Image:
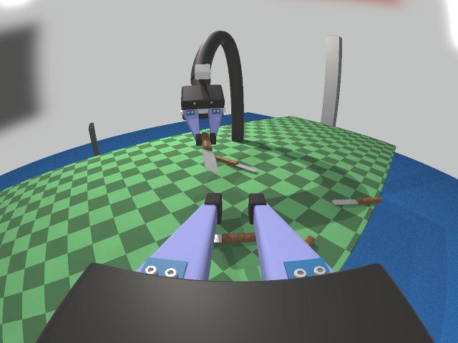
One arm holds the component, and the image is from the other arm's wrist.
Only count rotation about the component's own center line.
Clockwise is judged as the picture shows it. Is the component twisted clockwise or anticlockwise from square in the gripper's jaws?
clockwise
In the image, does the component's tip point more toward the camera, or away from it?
toward
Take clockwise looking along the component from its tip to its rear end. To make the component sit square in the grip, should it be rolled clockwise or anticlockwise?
anticlockwise
